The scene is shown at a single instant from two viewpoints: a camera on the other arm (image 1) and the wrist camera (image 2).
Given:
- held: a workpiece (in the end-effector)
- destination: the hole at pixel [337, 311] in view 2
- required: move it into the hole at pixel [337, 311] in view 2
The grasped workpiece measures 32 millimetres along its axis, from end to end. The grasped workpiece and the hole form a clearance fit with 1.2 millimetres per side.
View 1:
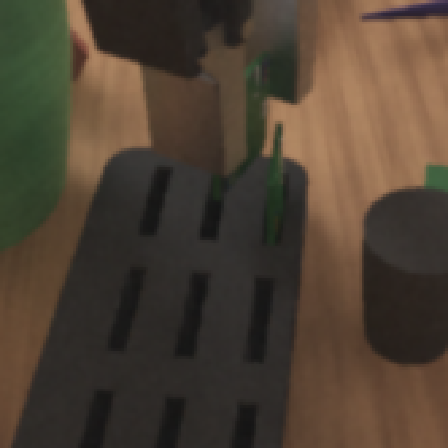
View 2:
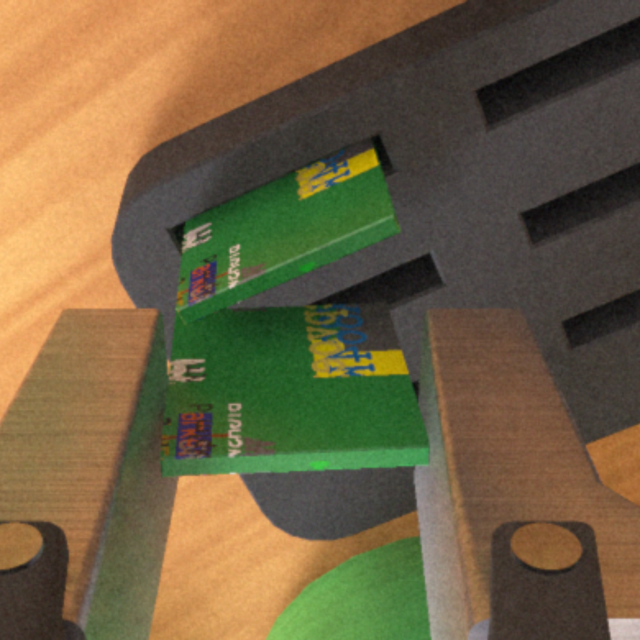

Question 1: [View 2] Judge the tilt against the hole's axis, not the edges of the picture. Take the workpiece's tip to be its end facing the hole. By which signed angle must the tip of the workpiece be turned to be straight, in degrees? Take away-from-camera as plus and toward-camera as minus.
-3°
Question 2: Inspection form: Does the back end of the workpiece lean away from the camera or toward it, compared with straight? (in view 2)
The back end leans 3° toward the camera.
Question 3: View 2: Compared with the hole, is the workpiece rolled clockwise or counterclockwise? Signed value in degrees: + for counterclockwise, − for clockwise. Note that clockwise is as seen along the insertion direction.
-24
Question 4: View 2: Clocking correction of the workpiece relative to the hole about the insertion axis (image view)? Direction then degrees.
CCW 24 deg
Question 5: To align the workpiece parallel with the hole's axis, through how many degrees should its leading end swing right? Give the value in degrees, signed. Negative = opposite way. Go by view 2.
1
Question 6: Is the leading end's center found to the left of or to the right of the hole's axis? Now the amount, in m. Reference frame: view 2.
left, 0.0065 m
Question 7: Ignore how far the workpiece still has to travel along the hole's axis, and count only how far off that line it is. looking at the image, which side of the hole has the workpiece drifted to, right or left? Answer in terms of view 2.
left
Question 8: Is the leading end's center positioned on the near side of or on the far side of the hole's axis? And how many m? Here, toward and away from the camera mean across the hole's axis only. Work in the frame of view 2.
near side, 0.0044 m
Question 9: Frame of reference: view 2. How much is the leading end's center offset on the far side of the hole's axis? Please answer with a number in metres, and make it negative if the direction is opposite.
-0.0044
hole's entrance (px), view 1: (215, 204)
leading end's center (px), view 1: (240, 172)
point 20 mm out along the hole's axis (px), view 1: (211, 146)
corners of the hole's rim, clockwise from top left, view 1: (213, 170), (229, 171), (216, 239), (199, 238)
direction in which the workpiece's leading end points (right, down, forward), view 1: [-0.03, 0.77, 0.64]
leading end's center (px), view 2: (282, 314)
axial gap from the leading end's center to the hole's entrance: 0.0075 m
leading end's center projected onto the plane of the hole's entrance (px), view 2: (280, 285)
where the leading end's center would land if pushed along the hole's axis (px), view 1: (240, 193)
